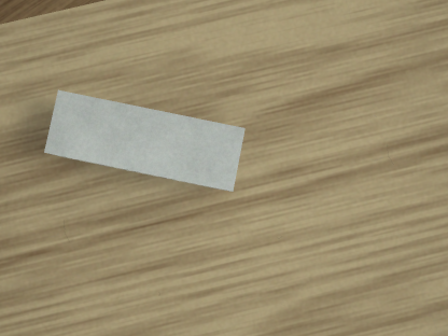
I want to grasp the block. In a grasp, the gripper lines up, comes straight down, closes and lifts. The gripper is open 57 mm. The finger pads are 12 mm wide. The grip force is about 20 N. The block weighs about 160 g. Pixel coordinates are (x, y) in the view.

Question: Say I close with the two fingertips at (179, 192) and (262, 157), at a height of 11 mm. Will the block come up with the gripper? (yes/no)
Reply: no
